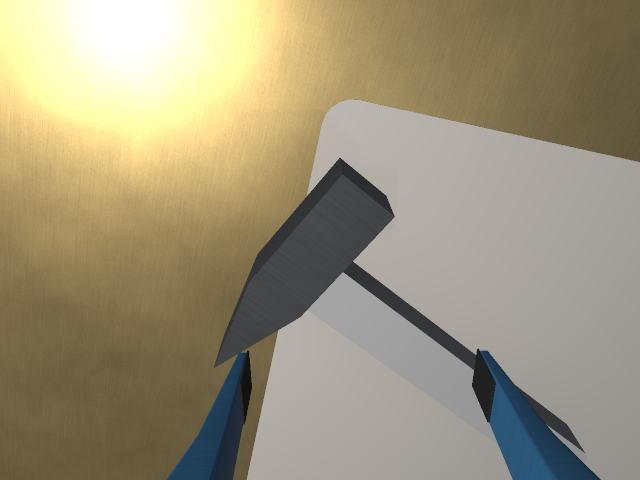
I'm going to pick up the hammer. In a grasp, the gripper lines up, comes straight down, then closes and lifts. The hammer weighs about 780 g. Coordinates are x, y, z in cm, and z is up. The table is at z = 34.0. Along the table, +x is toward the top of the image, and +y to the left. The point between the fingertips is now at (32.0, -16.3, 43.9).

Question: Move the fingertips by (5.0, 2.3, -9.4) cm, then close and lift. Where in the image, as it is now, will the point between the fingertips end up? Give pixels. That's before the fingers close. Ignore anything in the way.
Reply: (302, 159)

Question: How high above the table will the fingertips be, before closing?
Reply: 0.5 cm

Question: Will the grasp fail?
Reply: Yes.

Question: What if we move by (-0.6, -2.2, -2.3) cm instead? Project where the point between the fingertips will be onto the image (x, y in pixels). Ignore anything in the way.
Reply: (414, 344)

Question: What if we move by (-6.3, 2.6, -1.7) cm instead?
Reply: (292, 463)

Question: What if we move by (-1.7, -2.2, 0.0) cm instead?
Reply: (421, 407)

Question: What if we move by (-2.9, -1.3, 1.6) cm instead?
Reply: (402, 468)

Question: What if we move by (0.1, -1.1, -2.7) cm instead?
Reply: (386, 322)

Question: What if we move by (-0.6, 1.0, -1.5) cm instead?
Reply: (333, 356)

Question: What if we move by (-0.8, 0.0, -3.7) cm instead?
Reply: (354, 327)

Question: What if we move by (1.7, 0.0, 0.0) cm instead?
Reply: (364, 327)
